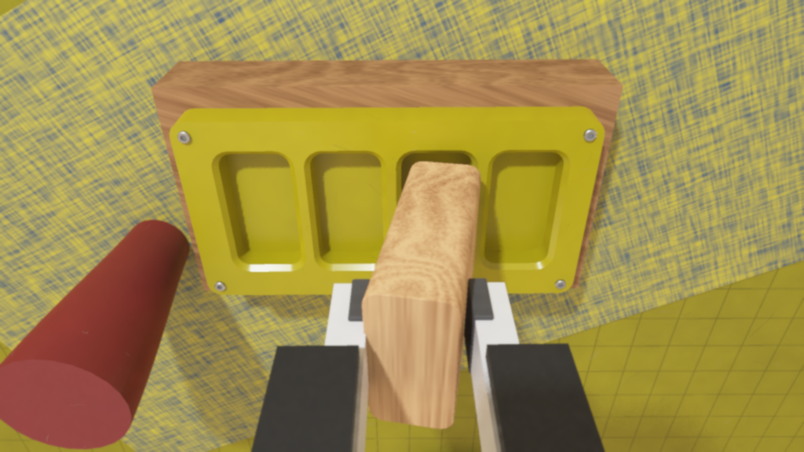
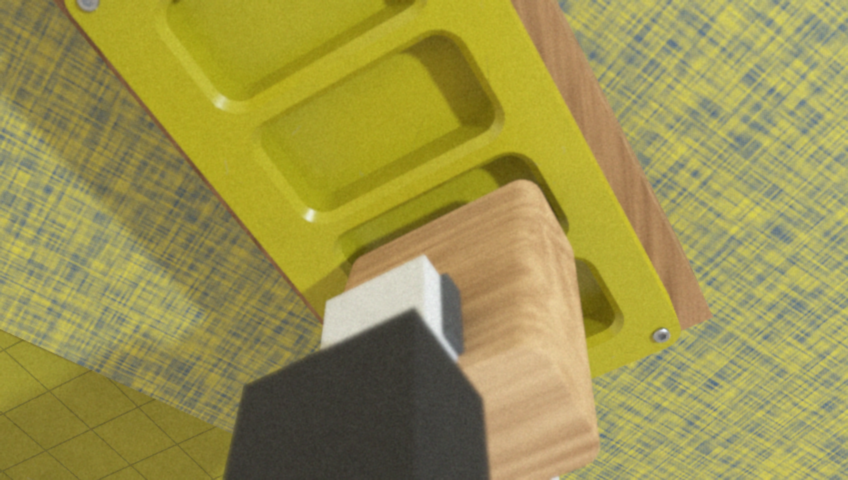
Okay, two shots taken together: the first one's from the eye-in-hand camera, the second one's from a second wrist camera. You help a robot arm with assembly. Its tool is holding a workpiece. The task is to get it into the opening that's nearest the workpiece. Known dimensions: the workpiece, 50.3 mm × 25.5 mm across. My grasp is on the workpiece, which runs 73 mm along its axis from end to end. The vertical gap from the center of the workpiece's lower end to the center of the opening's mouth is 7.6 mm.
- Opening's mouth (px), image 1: (435, 214)
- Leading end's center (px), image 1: (443, 222)
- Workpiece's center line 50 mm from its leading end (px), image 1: (423, 310)
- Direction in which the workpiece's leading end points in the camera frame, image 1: [0.18, -0.56, 0.81]
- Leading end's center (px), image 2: (461, 263)
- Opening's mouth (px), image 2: (449, 240)
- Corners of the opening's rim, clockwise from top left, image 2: (332, 245), (519, 152), (568, 235), (388, 318)
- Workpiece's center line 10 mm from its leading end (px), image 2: (458, 282)
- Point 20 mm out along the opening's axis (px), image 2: (452, 289)
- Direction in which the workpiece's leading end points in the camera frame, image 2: [0.09, -0.42, 0.90]
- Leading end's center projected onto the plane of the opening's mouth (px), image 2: (459, 245)
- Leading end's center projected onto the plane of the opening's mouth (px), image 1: (442, 211)
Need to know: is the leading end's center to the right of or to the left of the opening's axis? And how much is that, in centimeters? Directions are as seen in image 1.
Right, 0.26 cm
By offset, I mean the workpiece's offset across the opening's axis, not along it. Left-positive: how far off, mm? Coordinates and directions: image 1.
-2.6 mm
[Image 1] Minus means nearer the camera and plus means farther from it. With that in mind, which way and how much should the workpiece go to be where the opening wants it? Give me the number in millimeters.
+1.1 mm
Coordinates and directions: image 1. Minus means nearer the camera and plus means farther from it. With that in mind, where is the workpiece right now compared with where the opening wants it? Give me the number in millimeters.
-1.1 mm
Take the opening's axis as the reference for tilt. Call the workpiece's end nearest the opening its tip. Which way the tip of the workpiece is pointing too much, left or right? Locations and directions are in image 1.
It points too much to the right.
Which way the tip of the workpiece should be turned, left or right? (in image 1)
It should be turned to the left.
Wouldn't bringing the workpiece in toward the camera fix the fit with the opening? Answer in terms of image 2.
Yes
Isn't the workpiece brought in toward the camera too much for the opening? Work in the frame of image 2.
No
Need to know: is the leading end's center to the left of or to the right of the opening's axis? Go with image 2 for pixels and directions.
Right
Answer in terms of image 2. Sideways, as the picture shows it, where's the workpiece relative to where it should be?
Too far right
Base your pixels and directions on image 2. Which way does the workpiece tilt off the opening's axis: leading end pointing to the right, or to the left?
Right
